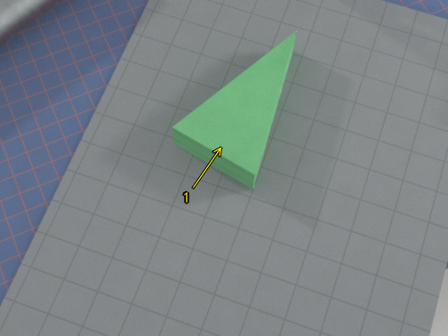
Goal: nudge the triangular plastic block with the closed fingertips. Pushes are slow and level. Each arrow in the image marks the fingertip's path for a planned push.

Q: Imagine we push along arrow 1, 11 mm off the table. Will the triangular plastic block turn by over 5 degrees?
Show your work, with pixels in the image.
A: The push goes from (193, 187) to (220, 148).
In the image, it goes mostly up.
The center of mass is at (241, 117).
The push's line passes through the center of mass.
Pushing up, through the center of mass, slides it with almost no turn.
Answer: No.
